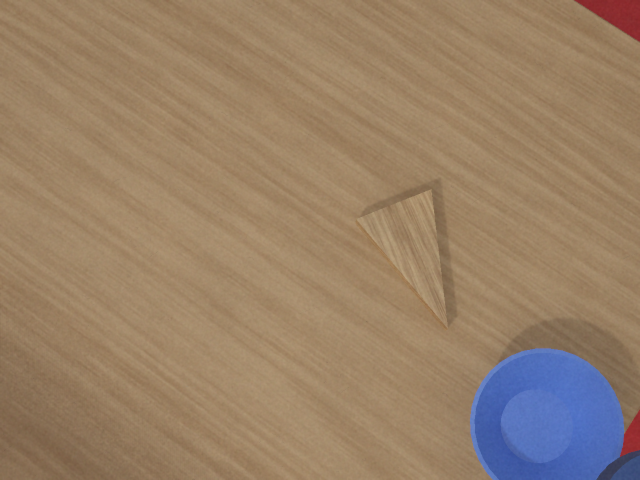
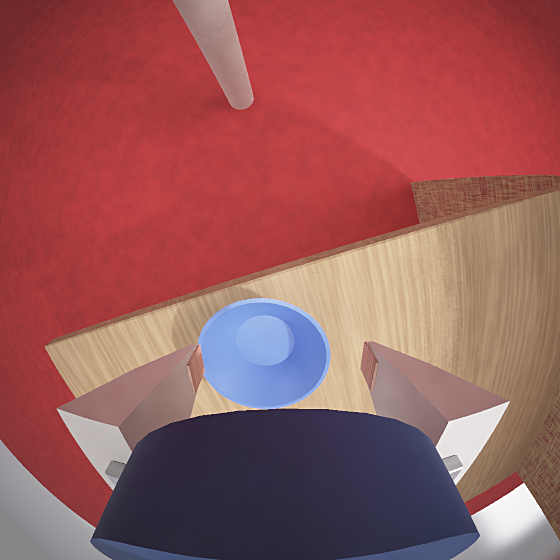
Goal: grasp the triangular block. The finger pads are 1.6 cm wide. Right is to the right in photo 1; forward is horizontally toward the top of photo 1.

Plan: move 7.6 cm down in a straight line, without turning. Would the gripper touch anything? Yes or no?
No
